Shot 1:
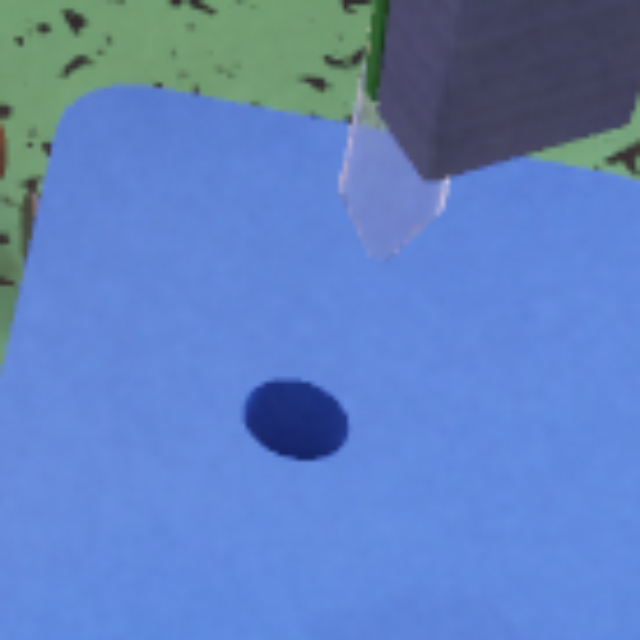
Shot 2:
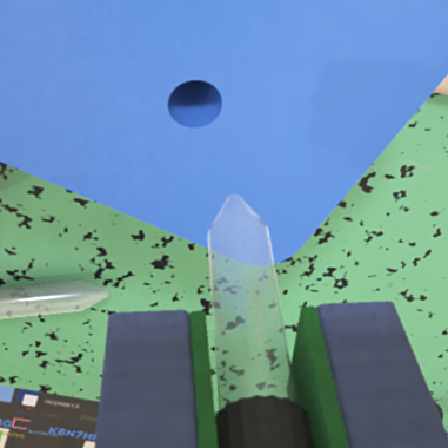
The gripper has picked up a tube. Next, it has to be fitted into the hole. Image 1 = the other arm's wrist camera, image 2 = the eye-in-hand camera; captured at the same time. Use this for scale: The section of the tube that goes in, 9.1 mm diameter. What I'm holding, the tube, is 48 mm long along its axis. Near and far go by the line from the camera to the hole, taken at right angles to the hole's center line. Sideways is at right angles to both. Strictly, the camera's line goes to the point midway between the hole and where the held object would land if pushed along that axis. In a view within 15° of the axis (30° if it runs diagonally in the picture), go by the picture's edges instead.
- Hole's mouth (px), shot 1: (295, 419)
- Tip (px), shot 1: (379, 252)
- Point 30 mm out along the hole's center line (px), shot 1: (359, 221)
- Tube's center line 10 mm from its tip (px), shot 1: (395, 177)
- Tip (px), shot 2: (234, 199)
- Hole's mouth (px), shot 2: (195, 104)
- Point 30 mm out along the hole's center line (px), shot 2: (208, 200)
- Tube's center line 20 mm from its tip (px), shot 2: (245, 297)
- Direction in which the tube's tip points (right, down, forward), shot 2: [-0.02, -0.59, 0.80]
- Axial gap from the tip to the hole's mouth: 30.1 mm
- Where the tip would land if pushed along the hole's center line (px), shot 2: (216, 103)
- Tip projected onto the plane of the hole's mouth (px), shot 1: (313, 450)
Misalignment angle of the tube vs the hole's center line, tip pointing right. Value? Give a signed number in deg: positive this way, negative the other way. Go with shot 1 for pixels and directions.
4
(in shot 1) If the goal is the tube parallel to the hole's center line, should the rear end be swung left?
No
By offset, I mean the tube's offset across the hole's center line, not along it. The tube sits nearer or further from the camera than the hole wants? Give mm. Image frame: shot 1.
Nearer, 3.1 mm.
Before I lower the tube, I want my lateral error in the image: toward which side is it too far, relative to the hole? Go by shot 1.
The right.
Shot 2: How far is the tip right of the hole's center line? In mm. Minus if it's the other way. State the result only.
4.0
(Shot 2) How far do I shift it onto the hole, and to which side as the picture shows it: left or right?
4.0 mm to the left
